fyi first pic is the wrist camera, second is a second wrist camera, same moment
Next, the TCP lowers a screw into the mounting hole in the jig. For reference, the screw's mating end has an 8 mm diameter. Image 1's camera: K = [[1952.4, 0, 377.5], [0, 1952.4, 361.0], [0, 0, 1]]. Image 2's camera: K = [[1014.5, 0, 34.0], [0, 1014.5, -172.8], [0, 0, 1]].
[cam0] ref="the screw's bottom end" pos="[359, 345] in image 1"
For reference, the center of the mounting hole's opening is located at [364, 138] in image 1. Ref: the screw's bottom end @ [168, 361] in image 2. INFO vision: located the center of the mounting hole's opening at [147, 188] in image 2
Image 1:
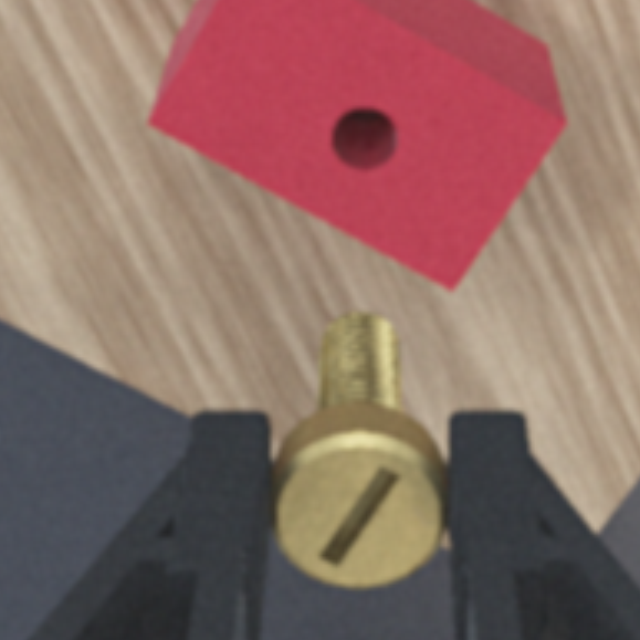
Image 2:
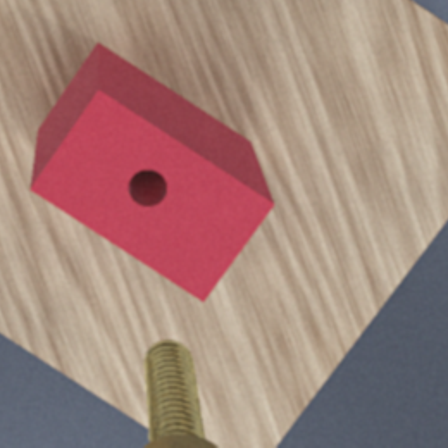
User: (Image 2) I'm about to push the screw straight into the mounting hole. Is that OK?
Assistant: Yes. It's lined up and straight, so guide it straight in.
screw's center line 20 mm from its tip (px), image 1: [359, 443]
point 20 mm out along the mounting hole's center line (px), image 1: [363, 198]
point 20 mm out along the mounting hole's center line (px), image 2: [153, 234]
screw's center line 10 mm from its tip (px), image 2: [173, 403]
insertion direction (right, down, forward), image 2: [0.06, -0.11, 0.99]
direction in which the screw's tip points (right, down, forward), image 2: [0.06, -0.11, 0.99]
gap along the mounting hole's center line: 59.3 mm
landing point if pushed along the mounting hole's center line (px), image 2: [148, 188]
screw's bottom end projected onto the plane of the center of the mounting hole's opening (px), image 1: [363, 137]
